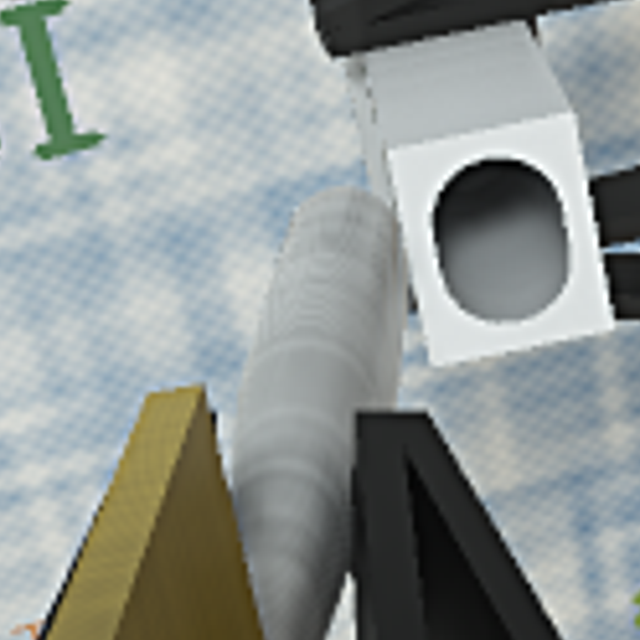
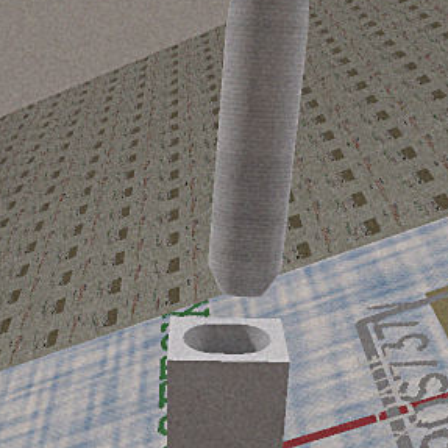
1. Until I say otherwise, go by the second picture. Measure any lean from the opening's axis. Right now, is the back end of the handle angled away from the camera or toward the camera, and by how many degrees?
Away from the camera, 6 degrees

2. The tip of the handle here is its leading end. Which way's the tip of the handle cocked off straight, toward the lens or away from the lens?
Toward

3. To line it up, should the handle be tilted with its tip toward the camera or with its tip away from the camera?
Tilt it 6° with its tip away from the camera.

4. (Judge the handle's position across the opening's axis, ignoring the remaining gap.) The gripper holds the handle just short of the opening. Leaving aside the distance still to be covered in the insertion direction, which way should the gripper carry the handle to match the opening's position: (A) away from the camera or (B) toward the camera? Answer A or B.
B

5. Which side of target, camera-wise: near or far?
Far.

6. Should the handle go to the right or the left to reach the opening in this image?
The left

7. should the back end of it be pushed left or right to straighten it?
left
